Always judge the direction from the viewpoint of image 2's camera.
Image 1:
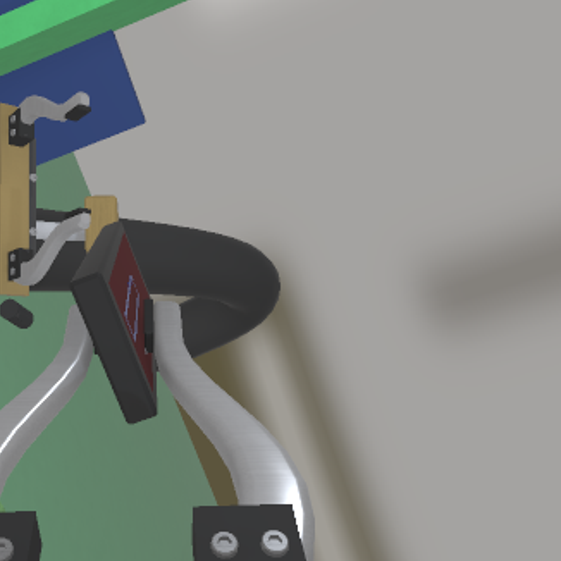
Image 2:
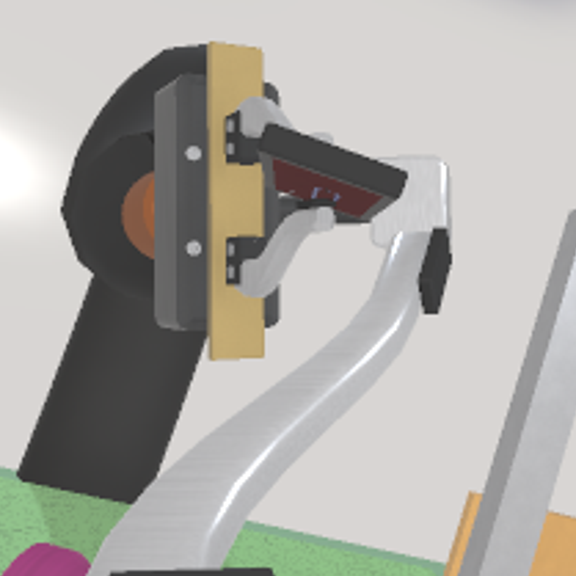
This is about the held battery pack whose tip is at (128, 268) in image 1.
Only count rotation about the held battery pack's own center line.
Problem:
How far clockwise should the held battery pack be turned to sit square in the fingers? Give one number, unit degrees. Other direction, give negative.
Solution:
-19
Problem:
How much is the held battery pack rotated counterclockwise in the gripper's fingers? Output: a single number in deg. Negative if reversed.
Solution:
-19
